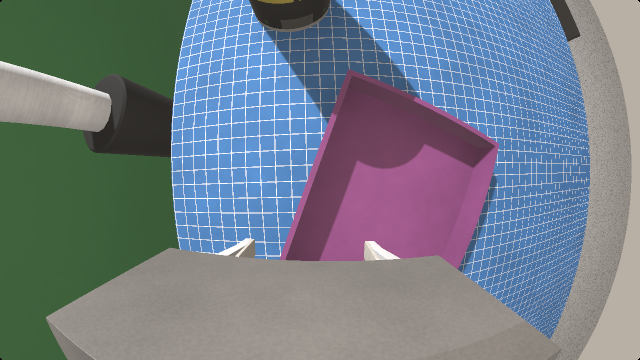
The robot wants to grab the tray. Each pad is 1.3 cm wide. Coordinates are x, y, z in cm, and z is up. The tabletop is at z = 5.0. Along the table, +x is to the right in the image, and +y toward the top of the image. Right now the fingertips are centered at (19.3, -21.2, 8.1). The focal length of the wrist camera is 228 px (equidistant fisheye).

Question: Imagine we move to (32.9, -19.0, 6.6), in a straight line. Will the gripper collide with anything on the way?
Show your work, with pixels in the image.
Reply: Path of the gripper's tip: (309, 249) to (468, 209)
Height above the table: 3.1 cm to 1.6 cm
After 2.8 cm, a finger hits the tray at (293, 236).
Answer: Yes

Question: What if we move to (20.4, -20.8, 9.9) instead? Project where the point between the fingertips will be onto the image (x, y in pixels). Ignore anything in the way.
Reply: (326, 253)

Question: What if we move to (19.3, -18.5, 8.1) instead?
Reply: (308, 211)

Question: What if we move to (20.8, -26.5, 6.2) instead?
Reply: (329, 298)

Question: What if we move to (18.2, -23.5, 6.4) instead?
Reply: (297, 269)
